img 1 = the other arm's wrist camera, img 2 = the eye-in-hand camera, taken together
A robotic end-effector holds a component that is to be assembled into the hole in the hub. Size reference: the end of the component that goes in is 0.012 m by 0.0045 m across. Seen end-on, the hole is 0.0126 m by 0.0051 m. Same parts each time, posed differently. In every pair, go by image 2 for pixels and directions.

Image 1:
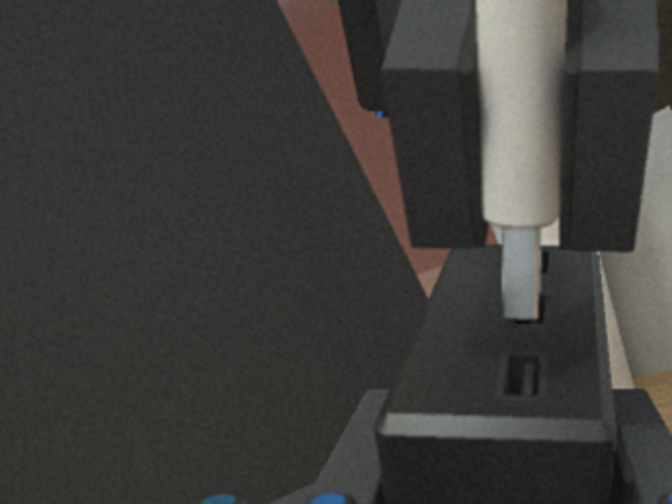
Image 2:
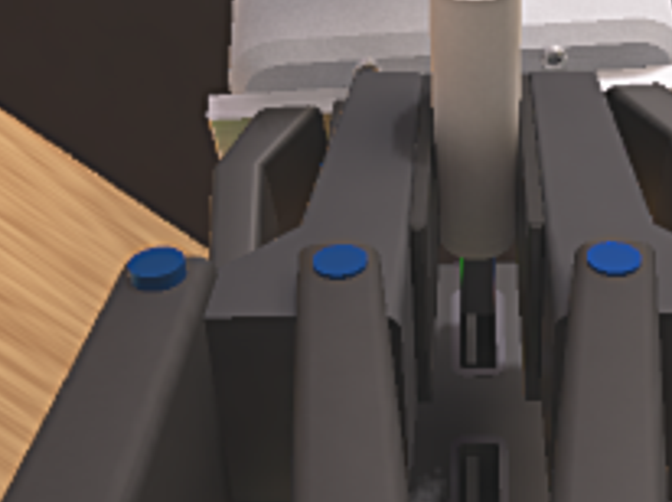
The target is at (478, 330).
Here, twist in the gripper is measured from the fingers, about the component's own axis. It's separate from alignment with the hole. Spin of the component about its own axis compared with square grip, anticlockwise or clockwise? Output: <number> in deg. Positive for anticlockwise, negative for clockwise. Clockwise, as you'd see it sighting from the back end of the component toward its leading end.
0

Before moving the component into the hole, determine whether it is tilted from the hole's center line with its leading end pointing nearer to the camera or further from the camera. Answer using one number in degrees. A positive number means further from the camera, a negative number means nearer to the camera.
0

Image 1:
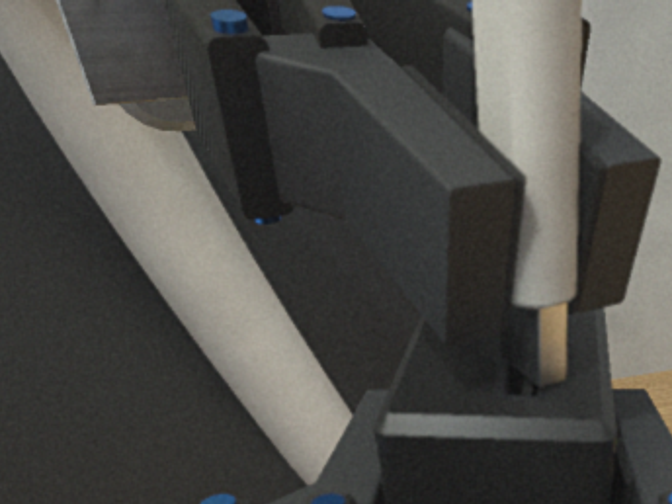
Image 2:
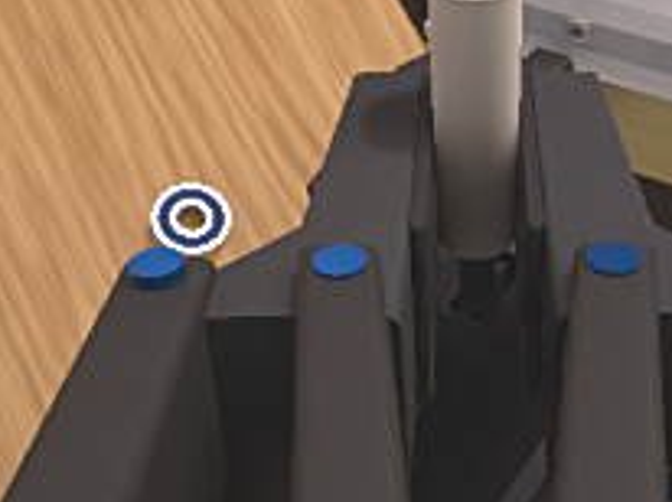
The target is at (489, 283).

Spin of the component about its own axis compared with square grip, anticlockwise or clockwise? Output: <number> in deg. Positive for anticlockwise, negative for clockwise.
0

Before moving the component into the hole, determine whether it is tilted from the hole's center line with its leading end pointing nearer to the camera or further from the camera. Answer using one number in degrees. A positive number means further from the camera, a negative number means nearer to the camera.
+2

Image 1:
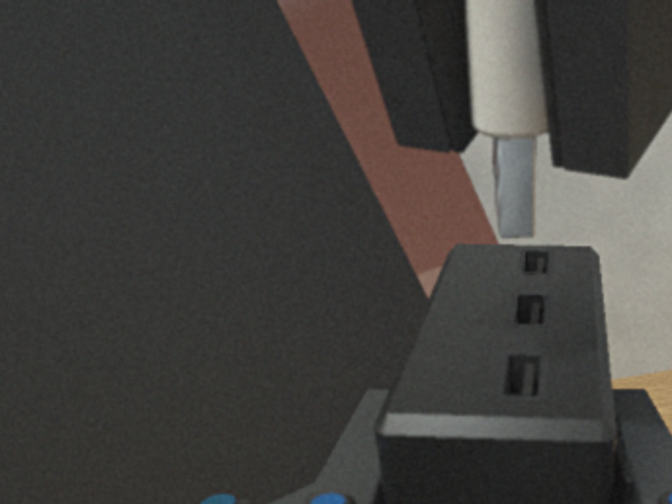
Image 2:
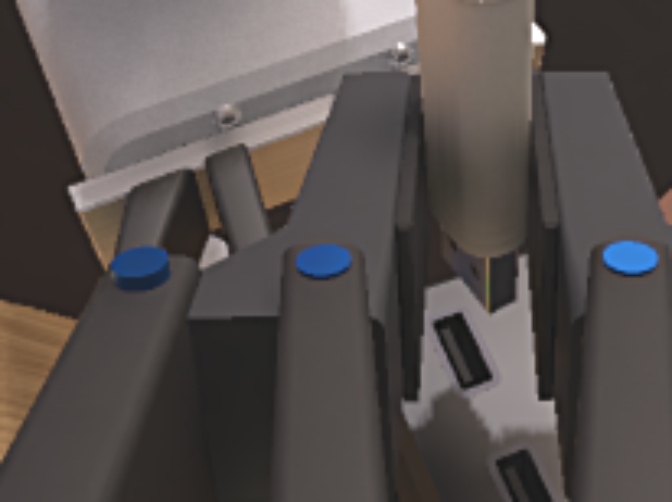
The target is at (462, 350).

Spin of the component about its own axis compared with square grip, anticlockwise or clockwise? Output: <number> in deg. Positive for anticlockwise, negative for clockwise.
+32

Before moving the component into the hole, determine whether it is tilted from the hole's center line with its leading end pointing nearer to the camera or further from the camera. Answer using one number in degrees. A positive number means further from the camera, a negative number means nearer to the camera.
-6

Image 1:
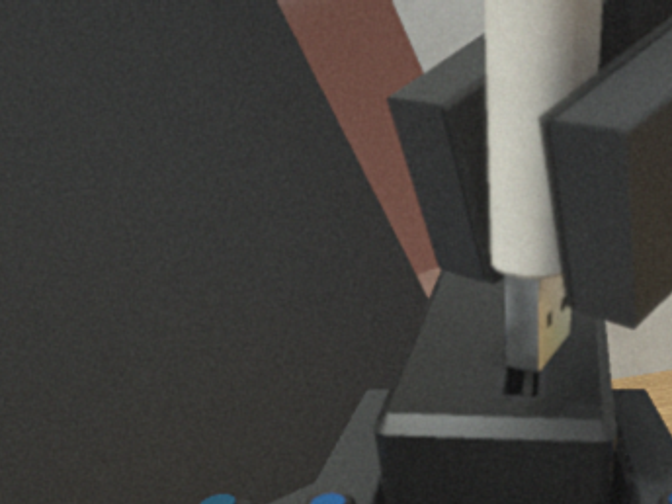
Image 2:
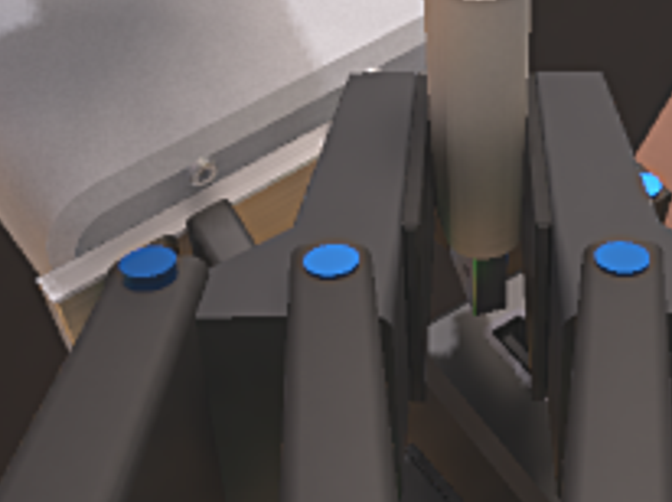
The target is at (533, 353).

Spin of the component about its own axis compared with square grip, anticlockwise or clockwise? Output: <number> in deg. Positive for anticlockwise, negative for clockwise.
+17

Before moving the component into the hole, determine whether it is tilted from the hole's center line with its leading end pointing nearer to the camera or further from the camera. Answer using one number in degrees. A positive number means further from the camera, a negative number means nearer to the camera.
0

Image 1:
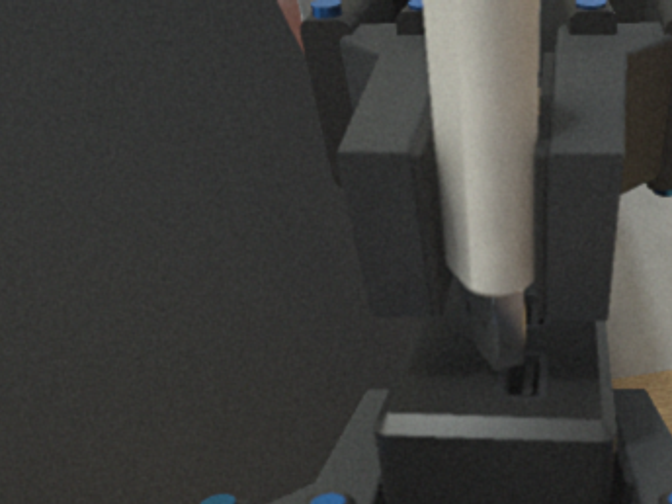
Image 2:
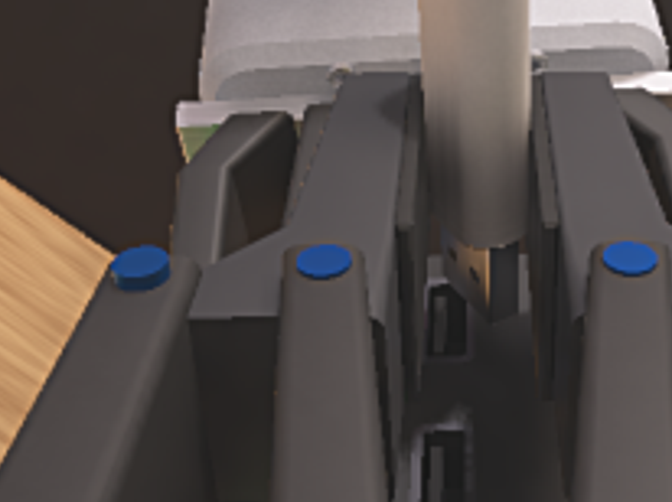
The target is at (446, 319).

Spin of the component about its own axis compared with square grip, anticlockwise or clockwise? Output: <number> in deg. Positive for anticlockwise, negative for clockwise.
+31

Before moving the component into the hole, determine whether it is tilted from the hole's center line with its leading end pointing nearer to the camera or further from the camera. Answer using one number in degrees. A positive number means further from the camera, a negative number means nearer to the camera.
-8
